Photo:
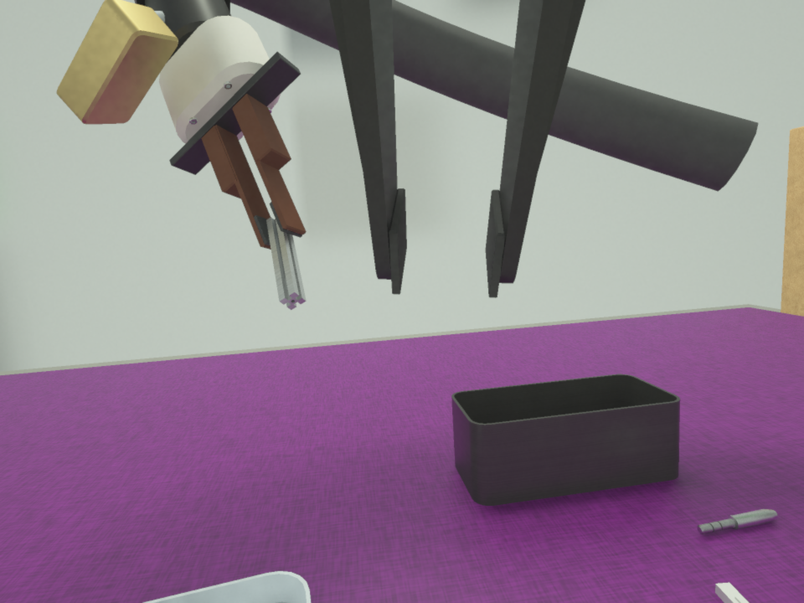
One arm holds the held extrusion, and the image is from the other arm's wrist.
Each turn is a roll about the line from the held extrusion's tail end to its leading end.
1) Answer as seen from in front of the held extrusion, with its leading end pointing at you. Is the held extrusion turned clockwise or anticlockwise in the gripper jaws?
Clockwise
